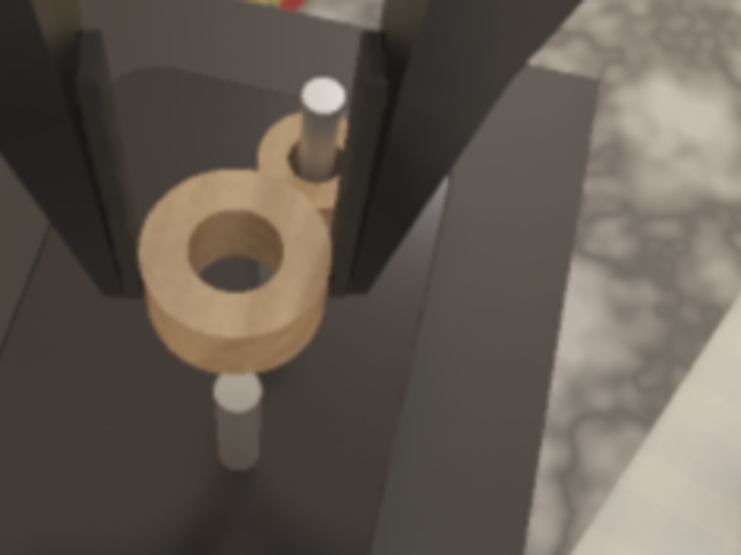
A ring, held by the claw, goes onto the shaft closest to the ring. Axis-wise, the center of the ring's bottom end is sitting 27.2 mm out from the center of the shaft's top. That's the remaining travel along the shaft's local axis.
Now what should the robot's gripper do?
It's lined up and straight, so push it straight on.
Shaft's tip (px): (237, 390)
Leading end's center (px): (236, 294)
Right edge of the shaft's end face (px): (260, 389)
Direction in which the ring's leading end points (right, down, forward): [-0.04, 0.37, 0.93]
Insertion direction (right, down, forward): [-0.04, 0.37, 0.93]
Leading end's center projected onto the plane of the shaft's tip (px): (237, 386)
